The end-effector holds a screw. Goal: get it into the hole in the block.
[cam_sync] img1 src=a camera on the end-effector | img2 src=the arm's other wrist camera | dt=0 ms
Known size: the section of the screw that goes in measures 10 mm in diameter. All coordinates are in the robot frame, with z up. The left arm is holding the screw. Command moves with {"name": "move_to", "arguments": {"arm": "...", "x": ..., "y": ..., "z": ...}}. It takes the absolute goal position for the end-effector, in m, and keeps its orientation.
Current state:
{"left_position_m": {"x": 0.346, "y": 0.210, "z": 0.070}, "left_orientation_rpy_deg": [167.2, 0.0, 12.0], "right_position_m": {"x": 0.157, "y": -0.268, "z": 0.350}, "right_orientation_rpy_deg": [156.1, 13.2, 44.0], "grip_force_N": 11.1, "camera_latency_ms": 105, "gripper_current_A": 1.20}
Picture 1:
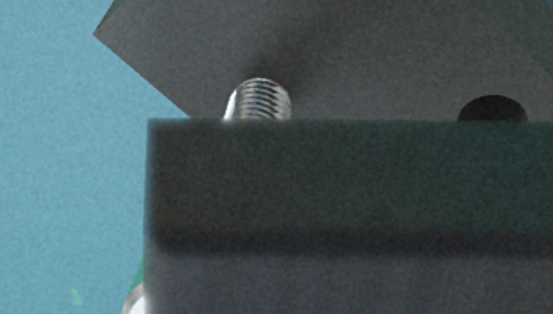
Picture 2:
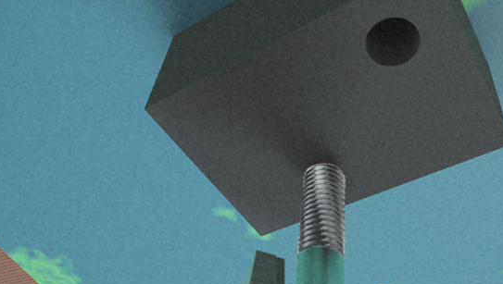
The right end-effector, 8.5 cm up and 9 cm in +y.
{"name": "move_to", "arguments": {"arm": "right", "x": 0.157, "y": -0.178, "z": 0.435}}
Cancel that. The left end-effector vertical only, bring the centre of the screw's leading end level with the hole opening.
{"name": "move_to", "arguments": {"arm": "left", "x": 0.346, "y": 0.210, "z": 0.067}}
